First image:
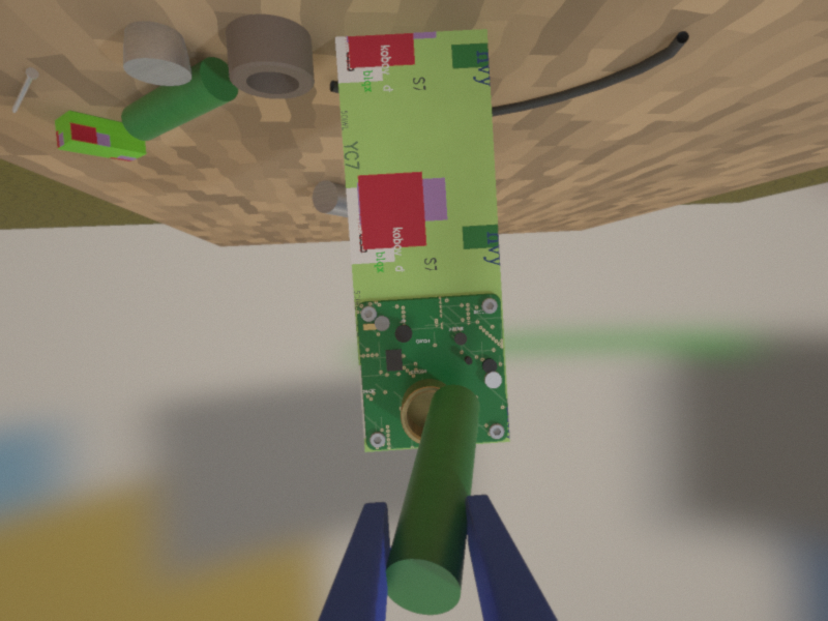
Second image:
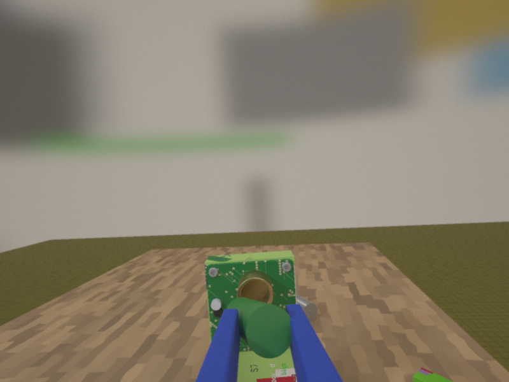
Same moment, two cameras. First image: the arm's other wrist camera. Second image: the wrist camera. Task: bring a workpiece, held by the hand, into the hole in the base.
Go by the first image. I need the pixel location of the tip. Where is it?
(455, 405)
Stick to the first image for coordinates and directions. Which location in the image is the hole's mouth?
(430, 416)
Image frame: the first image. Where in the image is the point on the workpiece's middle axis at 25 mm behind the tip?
(447, 446)
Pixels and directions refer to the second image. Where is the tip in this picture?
(240, 313)
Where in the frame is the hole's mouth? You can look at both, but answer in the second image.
(255, 295)
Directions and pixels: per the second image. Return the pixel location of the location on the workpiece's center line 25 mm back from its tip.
(247, 317)
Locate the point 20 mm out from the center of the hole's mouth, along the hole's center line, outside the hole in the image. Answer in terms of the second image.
(255, 309)
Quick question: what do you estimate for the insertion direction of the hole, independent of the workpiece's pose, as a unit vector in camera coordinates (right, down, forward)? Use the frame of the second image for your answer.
[-0.02, -0.05, 1.00]
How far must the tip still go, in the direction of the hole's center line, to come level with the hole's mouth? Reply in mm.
10.6 mm
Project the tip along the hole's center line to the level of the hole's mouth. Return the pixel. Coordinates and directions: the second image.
(241, 305)
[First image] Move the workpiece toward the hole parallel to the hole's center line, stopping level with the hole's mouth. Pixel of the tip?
(452, 399)
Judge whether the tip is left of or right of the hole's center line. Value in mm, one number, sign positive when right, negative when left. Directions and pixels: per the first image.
+9.3
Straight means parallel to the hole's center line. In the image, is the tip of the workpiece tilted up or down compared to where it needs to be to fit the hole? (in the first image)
up
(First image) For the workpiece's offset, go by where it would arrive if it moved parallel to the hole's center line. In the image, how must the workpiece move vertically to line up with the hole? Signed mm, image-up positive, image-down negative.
-7.0 mm
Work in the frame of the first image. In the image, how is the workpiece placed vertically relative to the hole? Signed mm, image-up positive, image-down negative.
+7.0 mm
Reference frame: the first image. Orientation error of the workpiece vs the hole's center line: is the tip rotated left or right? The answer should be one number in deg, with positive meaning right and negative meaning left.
+11
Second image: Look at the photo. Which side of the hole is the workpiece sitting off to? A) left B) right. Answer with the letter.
A
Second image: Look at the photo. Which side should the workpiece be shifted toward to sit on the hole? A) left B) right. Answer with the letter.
B
